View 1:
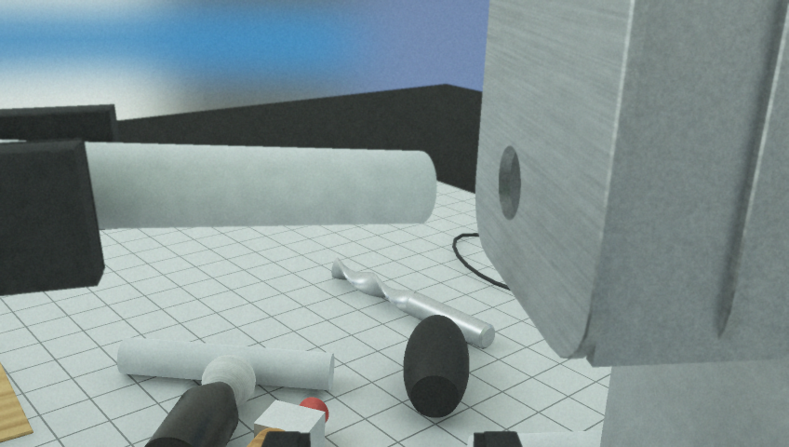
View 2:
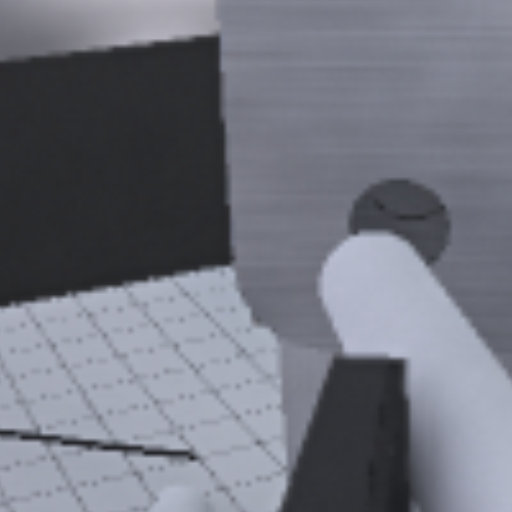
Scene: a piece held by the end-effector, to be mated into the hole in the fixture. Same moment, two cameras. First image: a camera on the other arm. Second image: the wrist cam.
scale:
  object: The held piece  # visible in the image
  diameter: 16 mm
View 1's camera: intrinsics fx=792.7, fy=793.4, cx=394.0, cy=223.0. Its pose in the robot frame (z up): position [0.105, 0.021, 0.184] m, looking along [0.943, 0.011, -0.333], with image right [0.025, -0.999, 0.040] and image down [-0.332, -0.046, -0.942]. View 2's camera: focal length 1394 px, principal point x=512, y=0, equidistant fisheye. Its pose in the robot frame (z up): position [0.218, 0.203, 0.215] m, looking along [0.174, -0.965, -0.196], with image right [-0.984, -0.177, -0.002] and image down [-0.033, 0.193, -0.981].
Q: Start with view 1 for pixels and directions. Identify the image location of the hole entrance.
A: x=509, y=183
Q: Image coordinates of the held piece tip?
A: x=419, y=187
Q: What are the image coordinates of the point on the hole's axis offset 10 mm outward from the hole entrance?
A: x=465, y=183
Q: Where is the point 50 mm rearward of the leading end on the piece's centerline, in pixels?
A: x=189, y=186
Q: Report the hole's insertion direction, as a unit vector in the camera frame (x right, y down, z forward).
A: [0.99, -0.01, 0.16]
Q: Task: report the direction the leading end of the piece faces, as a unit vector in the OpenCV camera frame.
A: [0.90, -0.02, 0.43]
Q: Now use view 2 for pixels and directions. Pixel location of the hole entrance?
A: x=399, y=227
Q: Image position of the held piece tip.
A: x=372, y=283
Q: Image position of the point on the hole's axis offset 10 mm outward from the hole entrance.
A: x=394, y=249
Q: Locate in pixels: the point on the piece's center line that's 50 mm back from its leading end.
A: x=446, y=408
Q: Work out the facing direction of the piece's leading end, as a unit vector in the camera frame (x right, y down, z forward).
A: [-0.26, -0.10, 0.96]
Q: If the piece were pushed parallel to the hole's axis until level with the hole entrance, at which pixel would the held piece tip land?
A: x=384, y=236
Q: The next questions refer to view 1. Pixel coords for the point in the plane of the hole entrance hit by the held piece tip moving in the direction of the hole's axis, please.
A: x=505, y=186
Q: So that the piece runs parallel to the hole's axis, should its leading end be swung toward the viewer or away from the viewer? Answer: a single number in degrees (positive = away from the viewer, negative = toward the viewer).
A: -16
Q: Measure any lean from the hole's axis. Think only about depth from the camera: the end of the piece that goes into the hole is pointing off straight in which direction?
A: Away from the camera
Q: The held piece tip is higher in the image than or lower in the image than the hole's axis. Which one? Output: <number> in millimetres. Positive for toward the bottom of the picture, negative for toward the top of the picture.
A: 0.8
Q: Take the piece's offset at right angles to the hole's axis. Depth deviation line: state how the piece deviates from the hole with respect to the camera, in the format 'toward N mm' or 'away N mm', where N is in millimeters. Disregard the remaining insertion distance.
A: away 2.9 mm
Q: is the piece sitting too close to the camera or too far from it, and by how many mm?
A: too far from the camera, 2.9 mm
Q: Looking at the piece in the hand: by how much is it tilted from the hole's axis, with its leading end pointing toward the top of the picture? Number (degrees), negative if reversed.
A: -1
